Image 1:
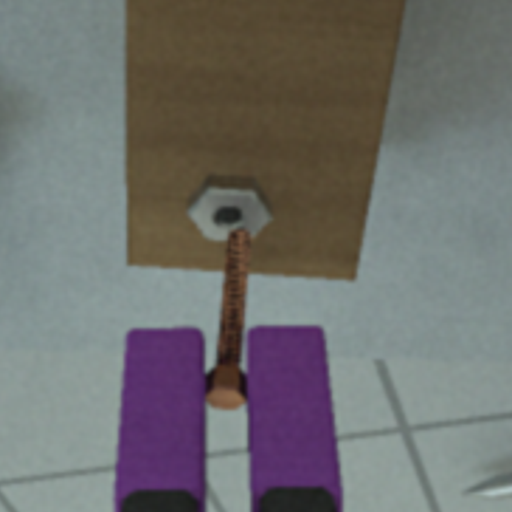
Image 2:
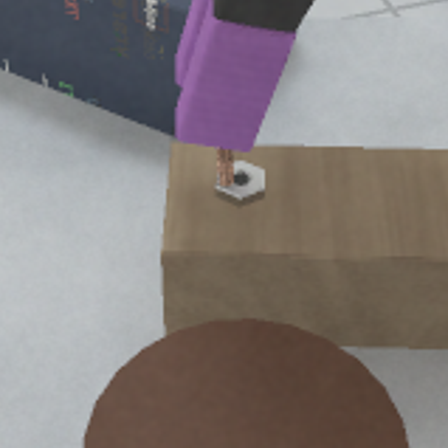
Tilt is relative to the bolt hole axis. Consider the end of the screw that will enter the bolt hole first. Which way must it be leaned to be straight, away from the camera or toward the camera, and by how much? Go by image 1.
Away from the camera, 3°
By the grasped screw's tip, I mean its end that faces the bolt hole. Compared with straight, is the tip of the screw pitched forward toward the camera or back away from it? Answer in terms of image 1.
The tip is pitched forward toward the camera.
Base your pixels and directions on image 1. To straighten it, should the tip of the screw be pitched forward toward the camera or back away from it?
The tip should be pitched back away from the camera.
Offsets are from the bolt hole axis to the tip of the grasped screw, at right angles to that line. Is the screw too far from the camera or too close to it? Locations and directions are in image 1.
Too far from the camera, by 2.7 mm.
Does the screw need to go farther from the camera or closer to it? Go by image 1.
Closer to the camera, by 2.7 mm.
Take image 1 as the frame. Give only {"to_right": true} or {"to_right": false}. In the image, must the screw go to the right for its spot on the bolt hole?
{"to_right": false}
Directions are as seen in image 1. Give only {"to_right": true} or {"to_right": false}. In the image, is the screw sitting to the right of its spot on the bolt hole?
{"to_right": true}
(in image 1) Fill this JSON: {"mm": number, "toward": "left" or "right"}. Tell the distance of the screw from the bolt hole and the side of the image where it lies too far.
{"mm": 1.4, "toward": "right"}
